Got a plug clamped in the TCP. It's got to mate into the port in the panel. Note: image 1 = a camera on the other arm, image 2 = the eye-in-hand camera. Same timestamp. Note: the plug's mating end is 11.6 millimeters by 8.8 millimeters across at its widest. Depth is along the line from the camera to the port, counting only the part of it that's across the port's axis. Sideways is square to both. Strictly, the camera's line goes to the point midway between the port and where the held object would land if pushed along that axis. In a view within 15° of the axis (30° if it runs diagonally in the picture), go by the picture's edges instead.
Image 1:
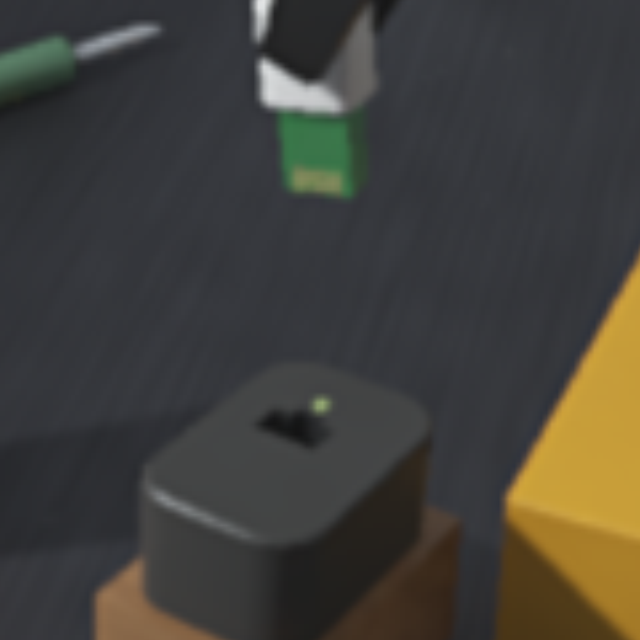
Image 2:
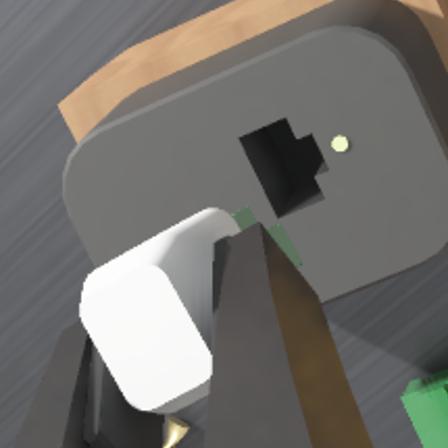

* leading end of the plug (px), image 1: [327, 186]
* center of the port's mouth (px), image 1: [294, 428]
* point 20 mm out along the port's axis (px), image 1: [301, 327]
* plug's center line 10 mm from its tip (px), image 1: [323, 127]
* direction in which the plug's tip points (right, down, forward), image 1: [0.08, 0.91, 0.40]
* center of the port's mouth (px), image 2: [281, 168]
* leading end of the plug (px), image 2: [249, 265]
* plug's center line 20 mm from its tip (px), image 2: [199, 301]
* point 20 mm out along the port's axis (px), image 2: [253, 212]
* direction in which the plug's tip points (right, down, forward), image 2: [0.26, -0.20, 0.94]
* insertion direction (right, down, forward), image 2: [0.19, -0.34, 0.92]
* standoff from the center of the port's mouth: 44.4 mm
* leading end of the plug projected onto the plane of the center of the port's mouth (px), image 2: [312, 159]
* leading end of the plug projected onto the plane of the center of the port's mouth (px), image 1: [310, 418]
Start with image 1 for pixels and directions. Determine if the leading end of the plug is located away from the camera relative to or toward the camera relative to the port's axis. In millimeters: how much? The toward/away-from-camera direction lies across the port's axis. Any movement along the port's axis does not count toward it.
3.4 mm away
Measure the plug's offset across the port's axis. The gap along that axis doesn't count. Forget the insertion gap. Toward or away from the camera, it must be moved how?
Toward the camera
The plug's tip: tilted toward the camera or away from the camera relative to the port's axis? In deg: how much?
4° toward
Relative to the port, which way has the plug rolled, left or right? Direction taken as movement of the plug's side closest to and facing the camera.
right
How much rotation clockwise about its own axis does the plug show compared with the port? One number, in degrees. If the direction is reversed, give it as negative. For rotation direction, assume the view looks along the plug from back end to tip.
-6
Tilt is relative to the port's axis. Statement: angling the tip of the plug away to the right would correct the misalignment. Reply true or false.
false
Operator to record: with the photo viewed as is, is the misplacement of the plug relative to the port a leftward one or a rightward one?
Rightward
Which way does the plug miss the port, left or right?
right
